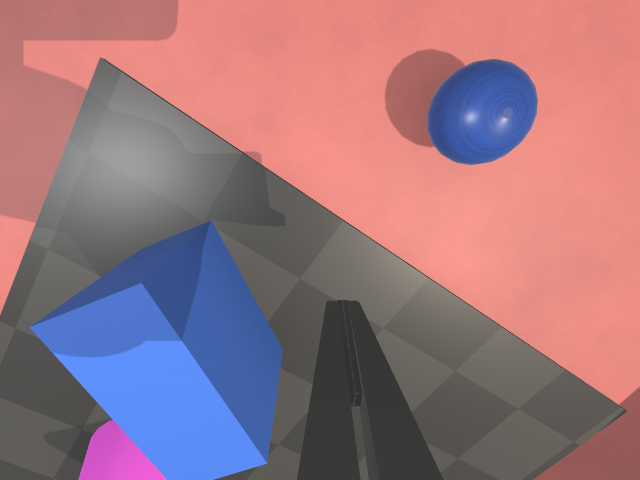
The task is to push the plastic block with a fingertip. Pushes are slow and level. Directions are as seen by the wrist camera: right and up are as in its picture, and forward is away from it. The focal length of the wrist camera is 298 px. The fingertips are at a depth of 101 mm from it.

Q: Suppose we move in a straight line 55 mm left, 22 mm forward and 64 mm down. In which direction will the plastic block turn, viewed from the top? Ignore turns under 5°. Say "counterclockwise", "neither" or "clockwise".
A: clockwise

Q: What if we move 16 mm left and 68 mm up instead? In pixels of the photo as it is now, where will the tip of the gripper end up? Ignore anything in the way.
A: (296, 102)
